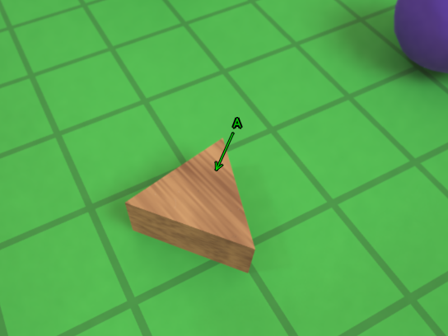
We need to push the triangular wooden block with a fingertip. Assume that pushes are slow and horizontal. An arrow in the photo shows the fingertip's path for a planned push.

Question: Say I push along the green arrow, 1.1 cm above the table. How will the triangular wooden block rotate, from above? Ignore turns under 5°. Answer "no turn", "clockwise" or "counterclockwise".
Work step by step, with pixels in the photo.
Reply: The push goes from [232, 133] to [216, 169].
In the photo, it goes mostly down.
The center of mass is at [200, 208].
The push's line passes through the center of mass.
Pushing down, through the center of mass, slides it with almost no turn.
Answer: no turn
